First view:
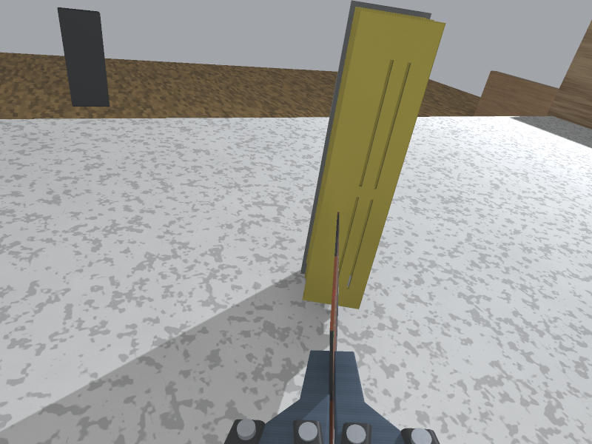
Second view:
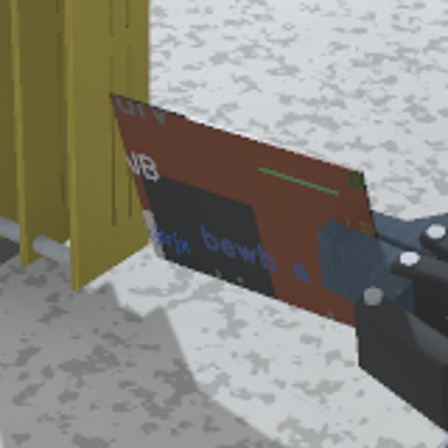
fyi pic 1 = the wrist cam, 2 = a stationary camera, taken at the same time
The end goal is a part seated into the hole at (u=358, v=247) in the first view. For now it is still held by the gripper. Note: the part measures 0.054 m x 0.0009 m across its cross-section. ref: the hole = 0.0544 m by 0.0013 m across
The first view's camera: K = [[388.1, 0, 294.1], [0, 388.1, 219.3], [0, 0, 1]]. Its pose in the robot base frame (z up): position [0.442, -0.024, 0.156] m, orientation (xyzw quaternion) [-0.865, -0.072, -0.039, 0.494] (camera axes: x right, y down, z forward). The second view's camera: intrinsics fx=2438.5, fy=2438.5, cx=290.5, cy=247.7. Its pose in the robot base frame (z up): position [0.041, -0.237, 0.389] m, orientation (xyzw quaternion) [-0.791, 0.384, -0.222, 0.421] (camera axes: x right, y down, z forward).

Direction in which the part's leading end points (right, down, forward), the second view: [-0.75, -0.26, 0.61]
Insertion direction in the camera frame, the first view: [0.09, -0.50, 0.86]
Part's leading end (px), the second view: (133, 176)
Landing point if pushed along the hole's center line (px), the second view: (105, 164)

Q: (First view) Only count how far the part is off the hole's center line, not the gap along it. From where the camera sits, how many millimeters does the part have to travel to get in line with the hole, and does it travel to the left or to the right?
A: 10.7 mm, to the right

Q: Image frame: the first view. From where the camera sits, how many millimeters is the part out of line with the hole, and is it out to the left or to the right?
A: 10.7 mm, to the left
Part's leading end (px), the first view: (337, 264)
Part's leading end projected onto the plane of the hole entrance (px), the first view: (337, 252)
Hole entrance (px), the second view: (129, 133)

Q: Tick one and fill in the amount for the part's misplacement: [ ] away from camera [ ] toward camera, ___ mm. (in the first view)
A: Away from camera, 2.6 mm
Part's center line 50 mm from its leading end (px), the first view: (334, 329)

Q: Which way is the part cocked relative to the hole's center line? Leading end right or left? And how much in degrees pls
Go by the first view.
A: Right, 1 degree

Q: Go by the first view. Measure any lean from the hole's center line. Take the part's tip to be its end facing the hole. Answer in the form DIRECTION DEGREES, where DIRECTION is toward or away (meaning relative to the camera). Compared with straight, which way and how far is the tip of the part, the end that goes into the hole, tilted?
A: away 8

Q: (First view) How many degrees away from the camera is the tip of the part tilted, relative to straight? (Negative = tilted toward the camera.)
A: 8°

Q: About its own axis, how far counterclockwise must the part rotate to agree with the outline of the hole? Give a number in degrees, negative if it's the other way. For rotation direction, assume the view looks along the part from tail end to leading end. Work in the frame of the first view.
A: -11

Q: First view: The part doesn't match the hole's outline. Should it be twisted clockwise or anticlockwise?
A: clockwise
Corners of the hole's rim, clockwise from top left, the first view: (370, 201), (372, 201), (349, 287), (346, 287)
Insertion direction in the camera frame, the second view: [-0.79, -0.35, 0.50]
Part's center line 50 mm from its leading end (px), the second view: (273, 223)
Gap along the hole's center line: 0.98 cm
